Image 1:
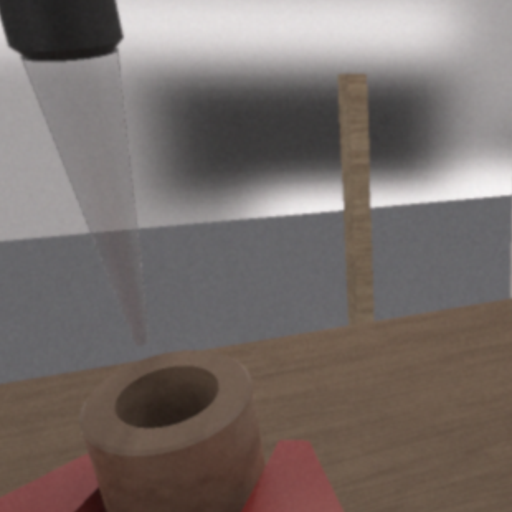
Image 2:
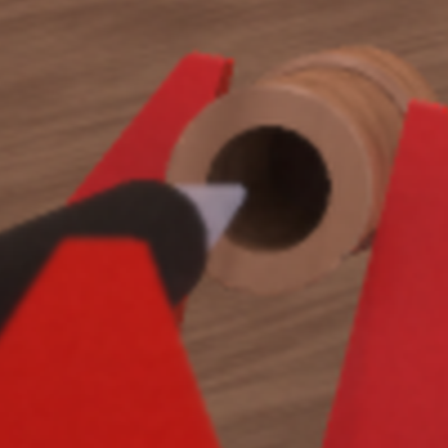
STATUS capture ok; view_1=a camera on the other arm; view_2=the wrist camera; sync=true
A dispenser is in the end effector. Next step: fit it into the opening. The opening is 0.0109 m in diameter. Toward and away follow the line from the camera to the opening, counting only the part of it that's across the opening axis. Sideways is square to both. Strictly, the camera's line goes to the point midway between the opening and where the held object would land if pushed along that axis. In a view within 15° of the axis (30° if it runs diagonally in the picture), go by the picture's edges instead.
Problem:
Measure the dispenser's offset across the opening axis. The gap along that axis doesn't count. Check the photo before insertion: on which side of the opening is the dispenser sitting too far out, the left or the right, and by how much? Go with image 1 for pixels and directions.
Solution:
The left, 1.2 mm
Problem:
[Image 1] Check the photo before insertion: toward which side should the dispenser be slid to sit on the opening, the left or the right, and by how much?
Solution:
The right, 1.2 mm
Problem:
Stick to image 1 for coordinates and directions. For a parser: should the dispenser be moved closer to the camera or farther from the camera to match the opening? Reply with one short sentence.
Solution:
It should be moved closer to the camera.
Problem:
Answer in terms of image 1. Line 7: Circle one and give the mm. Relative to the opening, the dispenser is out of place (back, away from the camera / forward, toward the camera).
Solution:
Back, away from the camera, 0.7 mm
